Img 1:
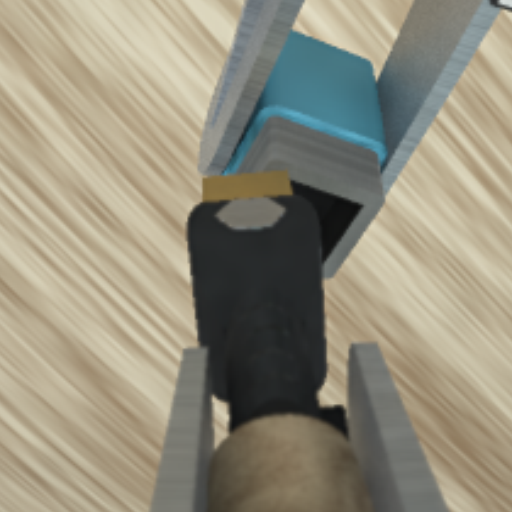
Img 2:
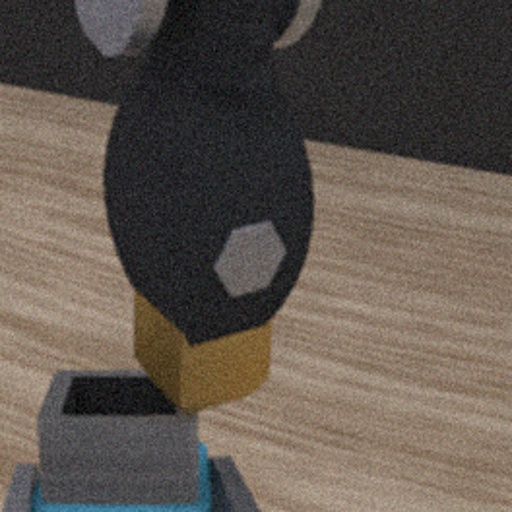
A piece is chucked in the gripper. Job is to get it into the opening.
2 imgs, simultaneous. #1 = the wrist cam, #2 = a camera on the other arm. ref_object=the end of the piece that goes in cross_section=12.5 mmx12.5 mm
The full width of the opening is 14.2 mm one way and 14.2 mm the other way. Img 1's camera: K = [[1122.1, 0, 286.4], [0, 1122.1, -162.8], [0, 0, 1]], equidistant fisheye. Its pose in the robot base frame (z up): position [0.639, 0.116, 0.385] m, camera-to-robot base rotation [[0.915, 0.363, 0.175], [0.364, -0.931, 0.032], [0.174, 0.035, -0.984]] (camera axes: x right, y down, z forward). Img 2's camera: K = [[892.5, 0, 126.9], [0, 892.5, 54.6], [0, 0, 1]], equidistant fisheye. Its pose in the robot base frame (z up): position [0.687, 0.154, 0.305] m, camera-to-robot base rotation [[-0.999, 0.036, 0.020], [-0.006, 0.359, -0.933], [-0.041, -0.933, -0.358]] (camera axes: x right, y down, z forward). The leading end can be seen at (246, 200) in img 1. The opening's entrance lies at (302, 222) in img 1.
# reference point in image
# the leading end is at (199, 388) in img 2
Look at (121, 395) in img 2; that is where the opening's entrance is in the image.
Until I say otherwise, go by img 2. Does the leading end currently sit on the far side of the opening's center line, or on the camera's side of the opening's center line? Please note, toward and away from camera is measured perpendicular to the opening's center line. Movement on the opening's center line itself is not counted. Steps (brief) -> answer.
Img 2: leading end at (199, 388), opening at (121, 395)
Img 1: leading end at (246, 200), opening at (302, 222)
Let g be the gap along the axis, d the offset away from img 2's camera, and s the offset to the right in img 2
s ≈ 10.1 mm
In img 2 it looks 0.5 mm out along the axis: 0.93 g + 0.36 d - 0.02 s = 0.5
In img 1 it looks -8.2 mm across the axis (right is positive): -0.45 d - 0.89 s = -8.2
Solving: g = 1.4 mm, d = -1.8 mm
Final answer: camera's side
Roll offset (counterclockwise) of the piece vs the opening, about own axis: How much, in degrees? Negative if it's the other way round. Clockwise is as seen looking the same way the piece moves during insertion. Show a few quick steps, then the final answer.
Across its leading end, its midline runs from (167, 397) to (231, 378)
Matched to the opening, that would run from (163, 387) to (236, 387)
So it's rolled about 28° counterclockwise
Final answer: 28
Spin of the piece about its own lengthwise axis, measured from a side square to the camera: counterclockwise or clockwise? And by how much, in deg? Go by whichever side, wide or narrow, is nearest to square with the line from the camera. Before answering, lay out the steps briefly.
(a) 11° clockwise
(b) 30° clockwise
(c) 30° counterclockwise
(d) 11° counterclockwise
Across its leading end, its midline runs from (167, 397) to (231, 378)
Square to the camera, that would run from (163, 387) to (236, 388)
So it's rolled about 30° counterclockwise
Final answer: c
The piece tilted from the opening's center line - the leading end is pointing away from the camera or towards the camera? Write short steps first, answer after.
If it were straight, the piece would be seen about 69° from end-on
It's seen about 56° from end-on
Its tail end leans 69 - 56 = 13° towards the camera, so its leading end points away from the camera
Final answer: away
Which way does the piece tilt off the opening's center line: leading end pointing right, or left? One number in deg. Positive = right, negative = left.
-1
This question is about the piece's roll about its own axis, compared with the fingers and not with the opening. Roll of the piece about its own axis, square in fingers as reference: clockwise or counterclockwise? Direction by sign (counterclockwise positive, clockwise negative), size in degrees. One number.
2
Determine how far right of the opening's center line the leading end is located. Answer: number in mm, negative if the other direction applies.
10.1
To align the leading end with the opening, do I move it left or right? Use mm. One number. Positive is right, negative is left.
-10.1
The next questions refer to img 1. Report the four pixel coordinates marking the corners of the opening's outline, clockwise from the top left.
(280, 175), (364, 204), (322, 265), (240, 238)
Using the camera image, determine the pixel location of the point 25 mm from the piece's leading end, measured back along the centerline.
(257, 288)
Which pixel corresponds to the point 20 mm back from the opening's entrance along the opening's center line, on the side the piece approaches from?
(306, 314)
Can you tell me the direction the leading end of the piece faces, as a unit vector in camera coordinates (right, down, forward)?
[-0.09, -0.16, 0.98]
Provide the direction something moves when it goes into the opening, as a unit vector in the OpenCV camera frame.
[-0.02, -0.37, 0.93]
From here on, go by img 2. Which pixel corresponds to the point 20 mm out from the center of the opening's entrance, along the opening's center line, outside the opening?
(116, 246)
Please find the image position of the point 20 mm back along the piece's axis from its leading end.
(203, 247)
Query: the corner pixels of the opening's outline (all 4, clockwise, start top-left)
(72, 376), (176, 375), (176, 415), (59, 415)
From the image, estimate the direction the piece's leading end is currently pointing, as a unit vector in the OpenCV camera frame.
[0.01, 0.98, 0.21]
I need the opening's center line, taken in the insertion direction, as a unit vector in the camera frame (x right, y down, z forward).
[0.03, 1.00, -0.01]
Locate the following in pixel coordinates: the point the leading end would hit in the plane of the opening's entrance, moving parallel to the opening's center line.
(199, 398)
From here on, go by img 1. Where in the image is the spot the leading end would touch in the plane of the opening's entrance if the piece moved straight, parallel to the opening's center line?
(246, 194)
